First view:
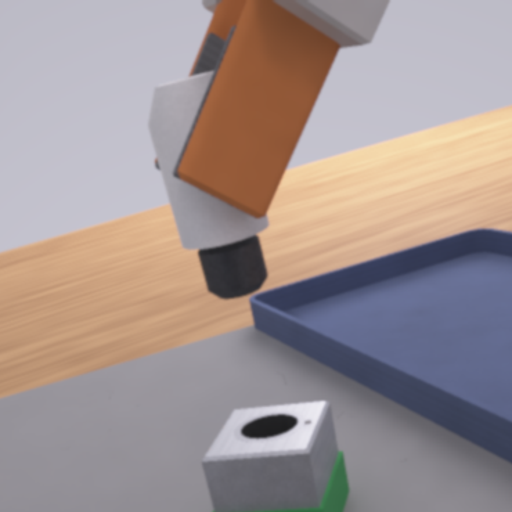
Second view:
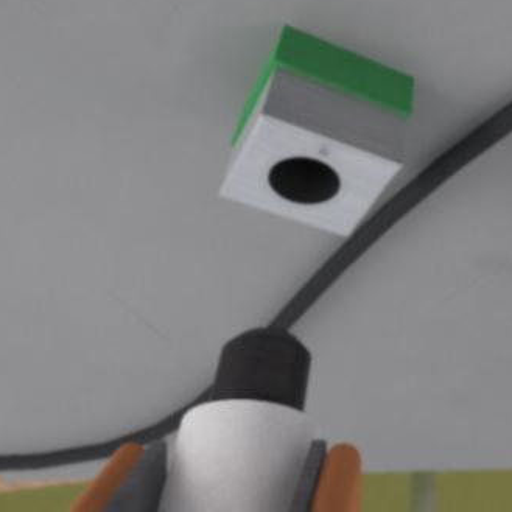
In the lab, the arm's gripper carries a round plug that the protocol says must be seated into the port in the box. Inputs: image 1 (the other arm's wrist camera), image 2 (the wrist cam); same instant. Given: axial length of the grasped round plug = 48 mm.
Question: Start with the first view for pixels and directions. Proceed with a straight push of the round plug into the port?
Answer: No. Swing the round plug's rear end 2° to the right, pivoting on its leading end. Then guide it straight in.
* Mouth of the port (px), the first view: [269, 426]
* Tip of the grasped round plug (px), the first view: [240, 291]
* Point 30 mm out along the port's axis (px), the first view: [246, 317]
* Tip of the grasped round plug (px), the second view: [269, 342]
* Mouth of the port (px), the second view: [304, 181]
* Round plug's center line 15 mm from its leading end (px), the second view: [250, 435]
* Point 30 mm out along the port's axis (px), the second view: [277, 307]
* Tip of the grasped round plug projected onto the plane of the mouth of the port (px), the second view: [303, 181]
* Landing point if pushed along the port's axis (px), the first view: [268, 426]
